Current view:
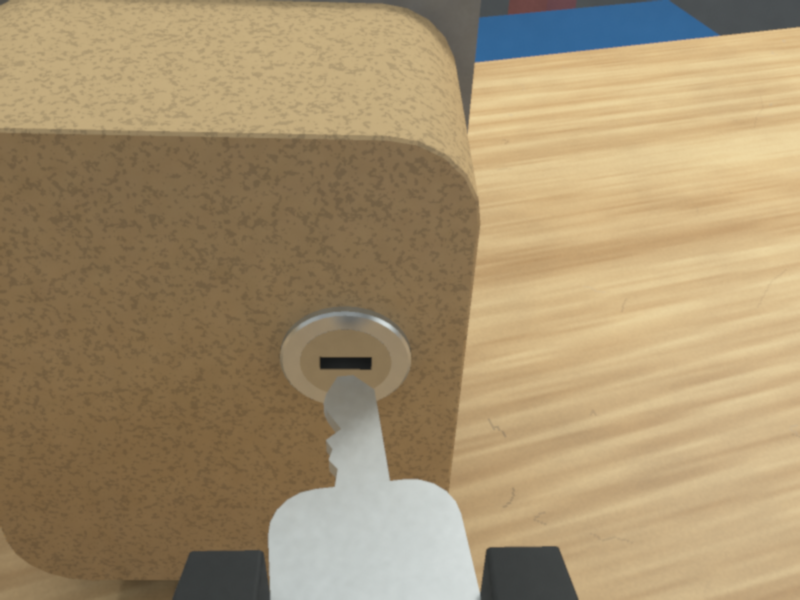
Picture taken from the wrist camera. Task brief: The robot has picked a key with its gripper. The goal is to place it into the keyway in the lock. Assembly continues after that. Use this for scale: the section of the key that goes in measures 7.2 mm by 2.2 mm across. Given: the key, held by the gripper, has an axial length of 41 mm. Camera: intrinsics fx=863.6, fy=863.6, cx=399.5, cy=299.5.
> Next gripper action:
Tilt the key's back end 6.9° to the left, pivoting on its leading end. Shift the key 2.6 mm further from the camera. Then slide it straight in.
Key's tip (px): (345, 381)
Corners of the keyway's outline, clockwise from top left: (319, 356), (371, 356), (371, 369), (319, 369)
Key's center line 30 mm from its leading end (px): (372, 576)
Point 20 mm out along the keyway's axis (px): (342, 473)
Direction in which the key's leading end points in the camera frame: [-0.14, -0.65, 0.75]
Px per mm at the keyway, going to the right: 7.0
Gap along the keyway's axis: 6.3 mm
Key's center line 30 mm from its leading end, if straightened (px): (339, 576)
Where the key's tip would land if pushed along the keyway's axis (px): (346, 350)
